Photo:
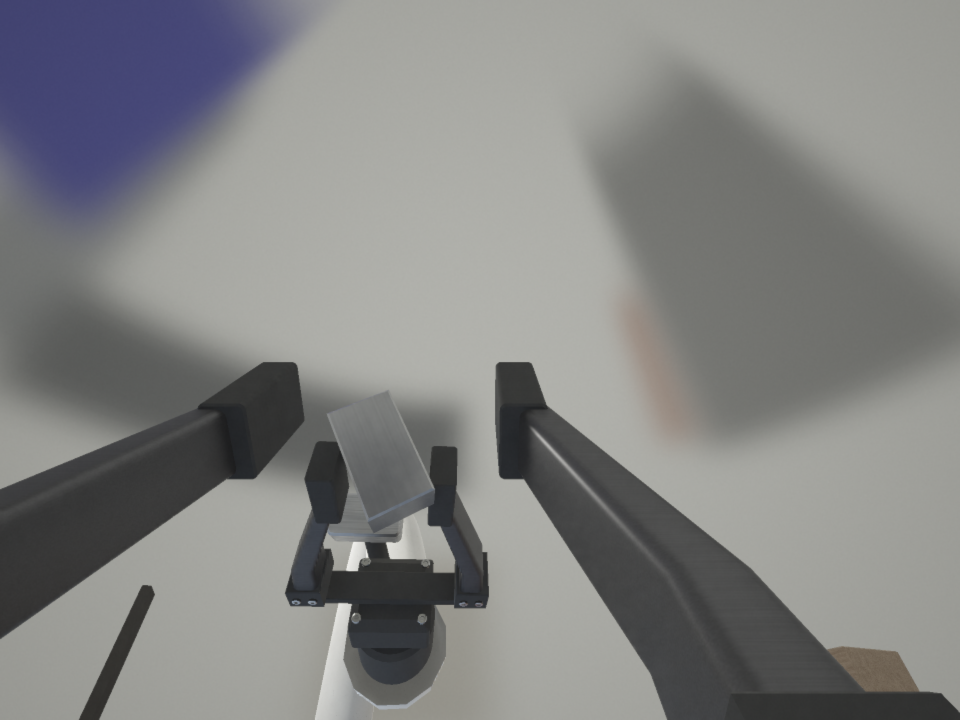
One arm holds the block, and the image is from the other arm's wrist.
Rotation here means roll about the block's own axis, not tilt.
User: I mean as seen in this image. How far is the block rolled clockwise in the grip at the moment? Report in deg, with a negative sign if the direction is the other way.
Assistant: -28

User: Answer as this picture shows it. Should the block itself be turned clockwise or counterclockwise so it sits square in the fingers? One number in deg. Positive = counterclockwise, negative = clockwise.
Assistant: -28

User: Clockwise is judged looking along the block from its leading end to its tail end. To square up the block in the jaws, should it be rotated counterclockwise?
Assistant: no

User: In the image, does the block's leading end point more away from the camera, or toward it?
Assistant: toward
